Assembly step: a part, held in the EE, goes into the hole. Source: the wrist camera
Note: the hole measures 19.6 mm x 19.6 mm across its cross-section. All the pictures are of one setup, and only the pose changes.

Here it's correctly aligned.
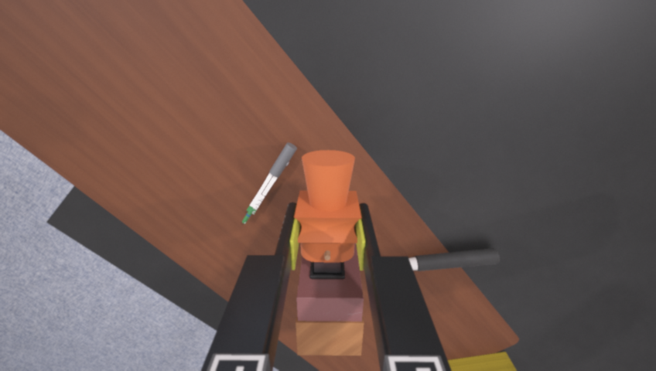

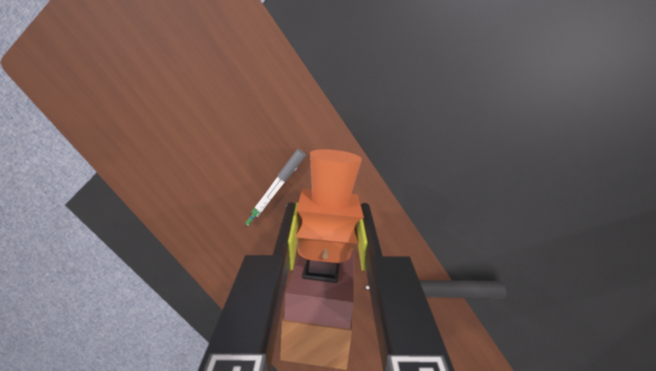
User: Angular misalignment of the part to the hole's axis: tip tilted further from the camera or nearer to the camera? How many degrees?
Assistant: 3 deg further
